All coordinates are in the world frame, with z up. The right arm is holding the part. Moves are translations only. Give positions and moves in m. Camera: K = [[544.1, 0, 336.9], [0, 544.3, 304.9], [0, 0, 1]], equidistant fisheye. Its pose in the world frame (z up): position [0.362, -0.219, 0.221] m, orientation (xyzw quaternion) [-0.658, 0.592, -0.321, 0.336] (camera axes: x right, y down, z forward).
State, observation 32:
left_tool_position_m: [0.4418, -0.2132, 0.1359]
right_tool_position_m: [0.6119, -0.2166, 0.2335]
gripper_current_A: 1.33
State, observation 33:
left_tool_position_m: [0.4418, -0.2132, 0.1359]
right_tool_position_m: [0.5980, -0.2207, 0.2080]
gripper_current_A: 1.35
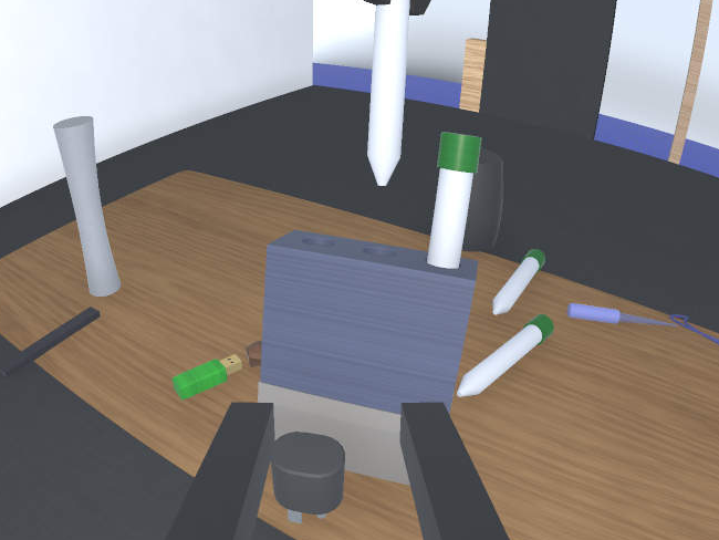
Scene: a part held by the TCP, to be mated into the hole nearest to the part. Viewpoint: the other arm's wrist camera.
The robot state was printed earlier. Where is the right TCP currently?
[0.5980, -0.2207, 0.2080]
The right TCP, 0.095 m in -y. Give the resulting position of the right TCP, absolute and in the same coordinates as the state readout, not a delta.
[0.5980, -0.3157, 0.2080]
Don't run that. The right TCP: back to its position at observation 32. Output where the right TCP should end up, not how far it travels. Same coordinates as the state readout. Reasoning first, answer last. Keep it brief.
Now at [0.5980, -0.2207, 0.2080]
Move by [0.0139, 0.0041, 0.0255]
x: 0.5980 + 0.0139 = 0.6119
y: -0.2207 + 0.0041 = -0.2166
z: 0.2080 + 0.0255 = 0.2335
=> [0.6119, -0.2166, 0.2335]
